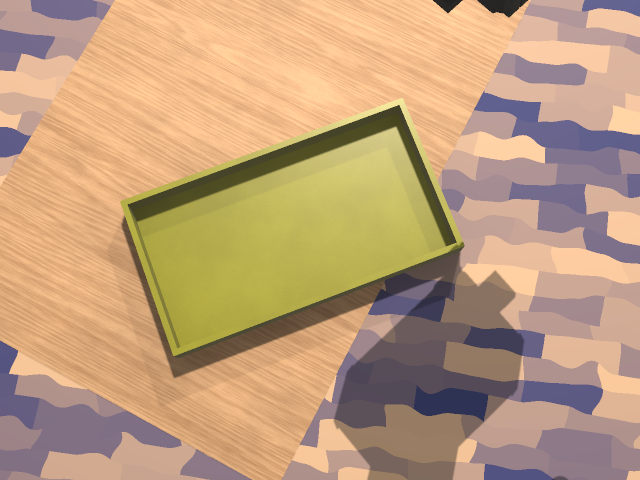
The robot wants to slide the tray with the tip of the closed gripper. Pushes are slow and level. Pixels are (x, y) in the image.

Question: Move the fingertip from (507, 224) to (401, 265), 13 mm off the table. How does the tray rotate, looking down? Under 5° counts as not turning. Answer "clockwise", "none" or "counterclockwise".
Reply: clockwise
